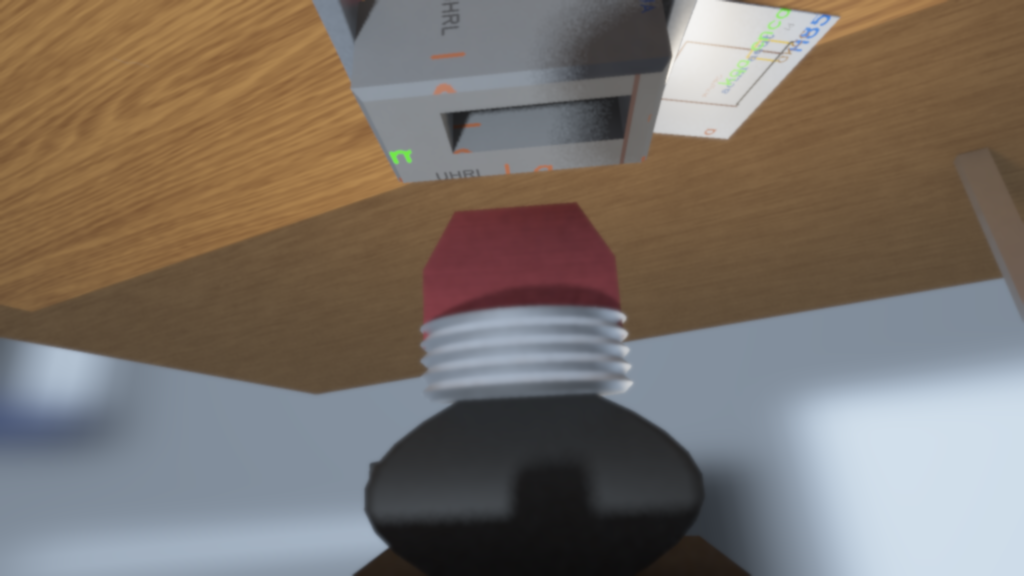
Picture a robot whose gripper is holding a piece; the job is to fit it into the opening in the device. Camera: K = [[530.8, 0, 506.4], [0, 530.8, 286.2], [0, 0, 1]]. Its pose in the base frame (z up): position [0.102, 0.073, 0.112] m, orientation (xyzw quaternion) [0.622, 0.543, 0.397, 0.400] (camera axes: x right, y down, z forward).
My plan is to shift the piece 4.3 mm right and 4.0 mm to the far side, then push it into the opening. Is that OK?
No. Swing the piece's rear end 6.7 deg to the near side, pivoting on its tip. Then make that move, and push it straight in.

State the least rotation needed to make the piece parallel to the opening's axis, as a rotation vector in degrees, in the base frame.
[0, -7, 0]

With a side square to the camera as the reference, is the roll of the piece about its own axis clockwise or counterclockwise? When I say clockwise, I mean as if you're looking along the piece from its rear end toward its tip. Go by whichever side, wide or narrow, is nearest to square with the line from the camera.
counterclockwise

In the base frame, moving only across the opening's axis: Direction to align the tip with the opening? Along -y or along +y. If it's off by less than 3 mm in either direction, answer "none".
+y

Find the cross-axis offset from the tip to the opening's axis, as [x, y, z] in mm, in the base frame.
[4.2, 4.2, 0.1]

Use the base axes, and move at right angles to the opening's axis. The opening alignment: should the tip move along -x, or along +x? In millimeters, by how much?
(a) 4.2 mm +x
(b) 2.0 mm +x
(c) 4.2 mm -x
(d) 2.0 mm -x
a

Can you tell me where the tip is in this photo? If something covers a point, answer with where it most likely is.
[516, 213]

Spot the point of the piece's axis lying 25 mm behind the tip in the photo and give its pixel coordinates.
[525, 368]

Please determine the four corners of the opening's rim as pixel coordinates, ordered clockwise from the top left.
[439, 113], [631, 94], [623, 138], [453, 154]

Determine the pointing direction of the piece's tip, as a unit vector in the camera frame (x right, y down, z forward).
[-0.05, -0.97, 0.25]

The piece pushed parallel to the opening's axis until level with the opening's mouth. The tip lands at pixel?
[511, 113]
